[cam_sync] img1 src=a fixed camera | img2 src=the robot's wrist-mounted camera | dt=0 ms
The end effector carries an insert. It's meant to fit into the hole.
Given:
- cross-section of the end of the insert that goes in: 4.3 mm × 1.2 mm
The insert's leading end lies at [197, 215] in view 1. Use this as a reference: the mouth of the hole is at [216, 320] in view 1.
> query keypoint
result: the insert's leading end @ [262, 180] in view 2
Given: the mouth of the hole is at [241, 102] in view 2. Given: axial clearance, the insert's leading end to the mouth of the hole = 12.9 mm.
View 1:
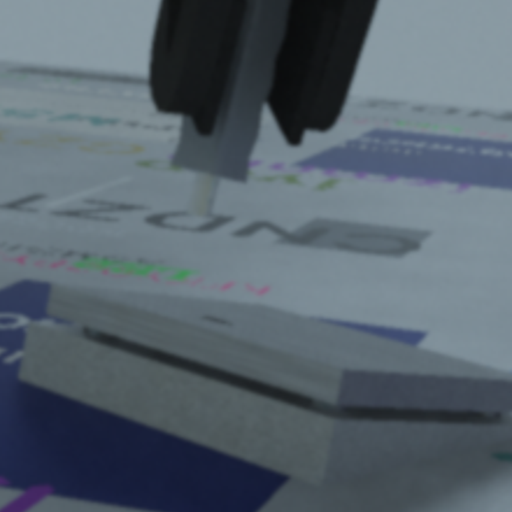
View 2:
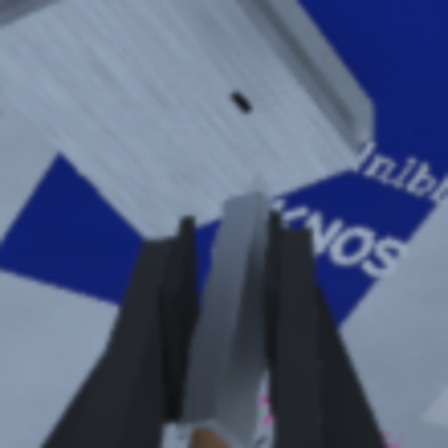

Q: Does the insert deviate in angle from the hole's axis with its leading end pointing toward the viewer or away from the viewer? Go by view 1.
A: Toward
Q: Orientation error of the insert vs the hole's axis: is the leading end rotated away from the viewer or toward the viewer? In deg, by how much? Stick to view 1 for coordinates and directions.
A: 3.7 deg toward
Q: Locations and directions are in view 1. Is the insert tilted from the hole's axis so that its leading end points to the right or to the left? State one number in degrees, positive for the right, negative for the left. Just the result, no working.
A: -3.5
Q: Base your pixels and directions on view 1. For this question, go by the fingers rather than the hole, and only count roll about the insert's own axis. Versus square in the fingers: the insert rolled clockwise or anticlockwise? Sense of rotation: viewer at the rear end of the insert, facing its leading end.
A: Anticlockwise
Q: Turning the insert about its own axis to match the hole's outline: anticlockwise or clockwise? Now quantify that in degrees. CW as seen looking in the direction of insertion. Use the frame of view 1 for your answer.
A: Unclear from this view: probably between 3.0 deg clockwise and 30.0 deg anticlockwise. A closer look or another angle would help.
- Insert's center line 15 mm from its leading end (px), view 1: [226, 104]
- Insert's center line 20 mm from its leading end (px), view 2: [237, 311]
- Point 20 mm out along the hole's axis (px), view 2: [225, 210]
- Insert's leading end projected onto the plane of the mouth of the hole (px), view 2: [270, 113]
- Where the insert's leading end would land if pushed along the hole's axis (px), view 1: [178, 312]
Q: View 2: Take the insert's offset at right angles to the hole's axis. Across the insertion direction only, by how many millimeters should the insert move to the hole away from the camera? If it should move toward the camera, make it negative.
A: -1.8 mm
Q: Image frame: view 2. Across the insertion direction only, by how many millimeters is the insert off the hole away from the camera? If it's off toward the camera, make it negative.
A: +1.8 mm
